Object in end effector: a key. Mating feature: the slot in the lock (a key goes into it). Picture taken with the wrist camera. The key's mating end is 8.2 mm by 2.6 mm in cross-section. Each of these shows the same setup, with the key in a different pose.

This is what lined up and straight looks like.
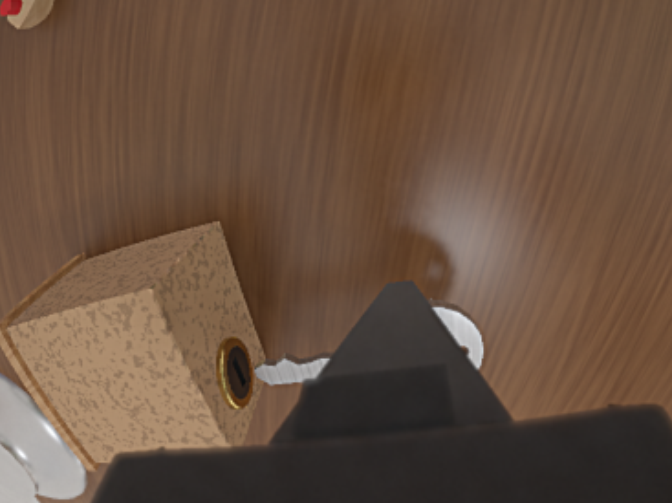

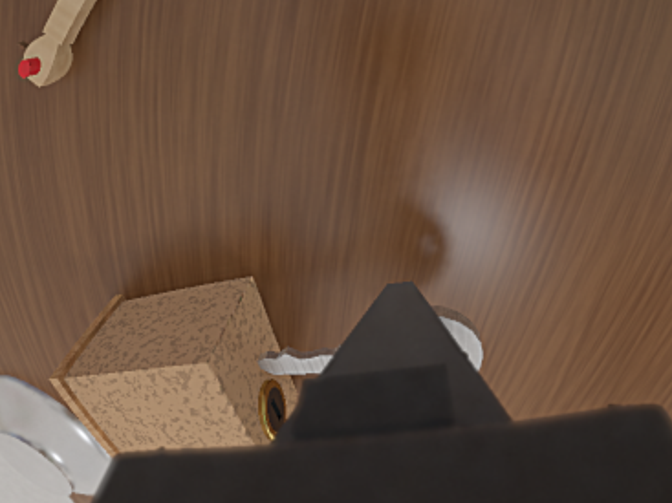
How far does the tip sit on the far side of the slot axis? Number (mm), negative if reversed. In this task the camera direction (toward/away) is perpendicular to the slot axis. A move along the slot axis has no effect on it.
-18
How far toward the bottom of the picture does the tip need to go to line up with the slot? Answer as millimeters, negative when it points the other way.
+14
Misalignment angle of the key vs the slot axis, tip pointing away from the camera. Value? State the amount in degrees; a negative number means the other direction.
+3
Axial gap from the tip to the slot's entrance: 4 mm

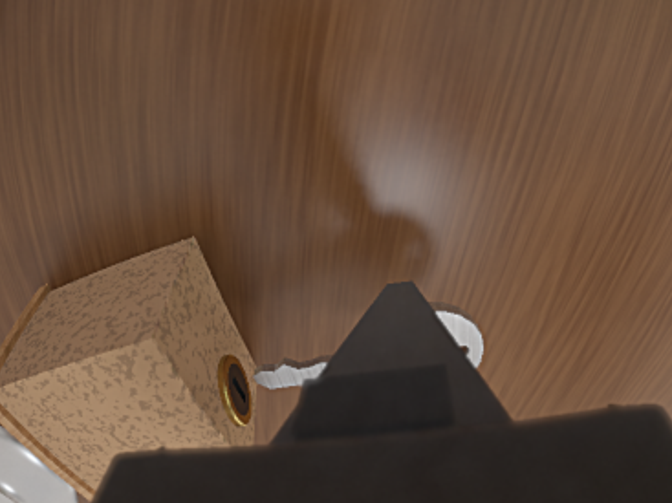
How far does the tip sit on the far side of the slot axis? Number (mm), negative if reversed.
-2
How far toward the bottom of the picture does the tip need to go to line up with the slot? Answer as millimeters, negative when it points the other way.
+3
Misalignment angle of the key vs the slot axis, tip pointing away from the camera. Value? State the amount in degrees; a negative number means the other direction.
+4
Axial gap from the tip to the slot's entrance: 6 mm

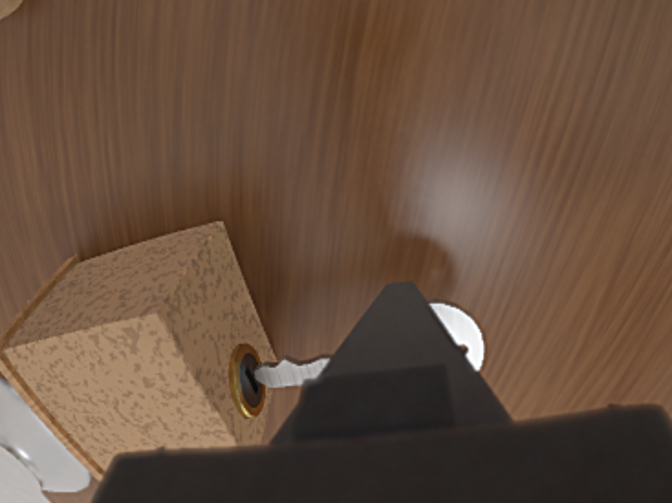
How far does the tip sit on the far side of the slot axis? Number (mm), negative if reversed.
+2
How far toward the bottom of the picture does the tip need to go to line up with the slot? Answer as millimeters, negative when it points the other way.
+2
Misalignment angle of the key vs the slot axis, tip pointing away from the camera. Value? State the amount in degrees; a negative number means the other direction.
-1
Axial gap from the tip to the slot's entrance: 1 mm

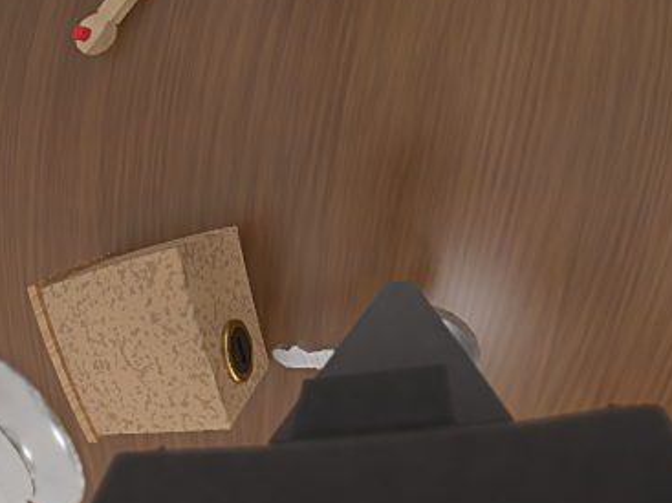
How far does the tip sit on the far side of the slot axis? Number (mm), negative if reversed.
0
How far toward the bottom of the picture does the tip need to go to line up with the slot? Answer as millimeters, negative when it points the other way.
-2
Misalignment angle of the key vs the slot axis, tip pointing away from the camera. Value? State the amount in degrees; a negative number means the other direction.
+17
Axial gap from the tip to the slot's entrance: 11 mm

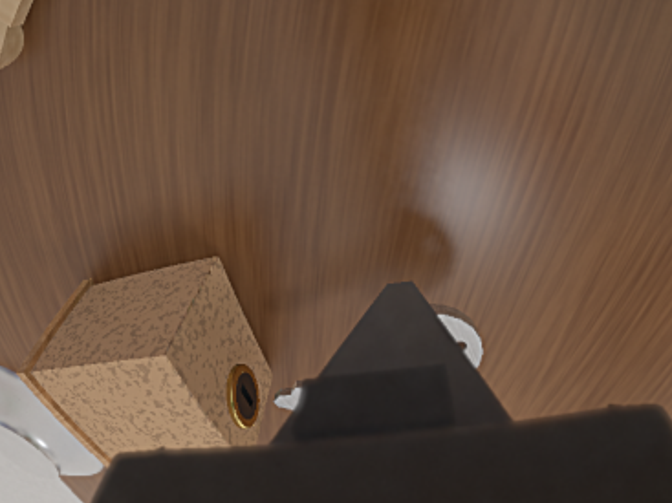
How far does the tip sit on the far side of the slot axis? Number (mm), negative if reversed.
-4
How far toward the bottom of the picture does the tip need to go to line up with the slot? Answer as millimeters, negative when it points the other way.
-2
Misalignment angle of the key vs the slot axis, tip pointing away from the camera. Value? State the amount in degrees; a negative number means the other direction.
+11
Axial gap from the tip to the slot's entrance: 11 mm

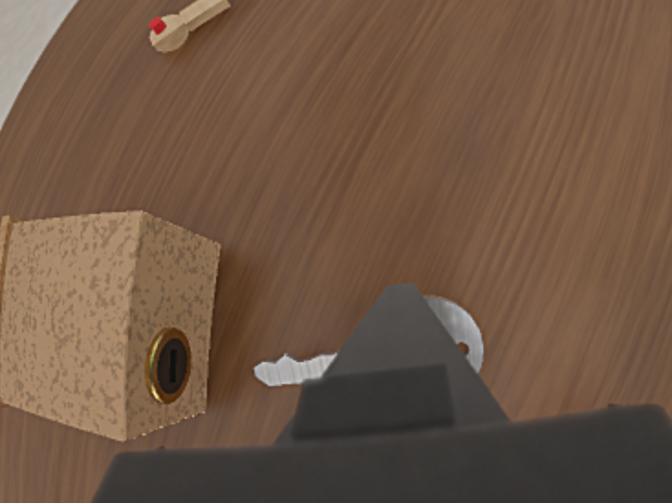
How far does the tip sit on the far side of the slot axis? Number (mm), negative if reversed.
+11
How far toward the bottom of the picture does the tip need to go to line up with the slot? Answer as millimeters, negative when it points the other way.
+2
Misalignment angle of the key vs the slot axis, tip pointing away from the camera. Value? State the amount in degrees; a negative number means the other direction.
+2
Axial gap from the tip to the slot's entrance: 19 mm

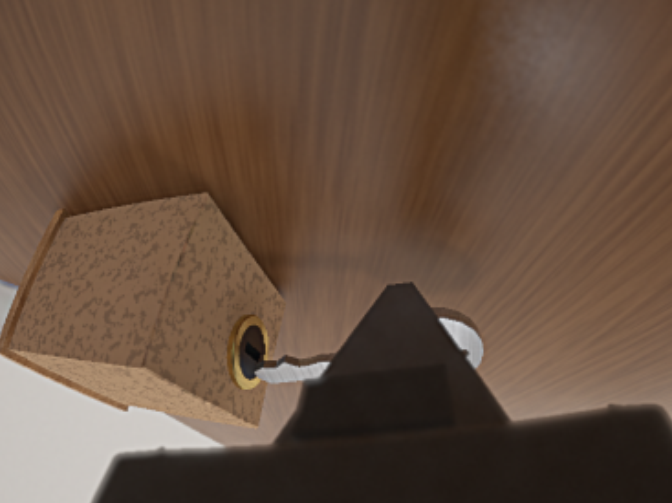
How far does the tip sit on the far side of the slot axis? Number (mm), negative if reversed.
+2
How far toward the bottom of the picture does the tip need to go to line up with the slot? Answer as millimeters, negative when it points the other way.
-5
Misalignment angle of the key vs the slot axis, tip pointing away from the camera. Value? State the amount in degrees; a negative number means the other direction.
-5
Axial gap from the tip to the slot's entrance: 0 mm
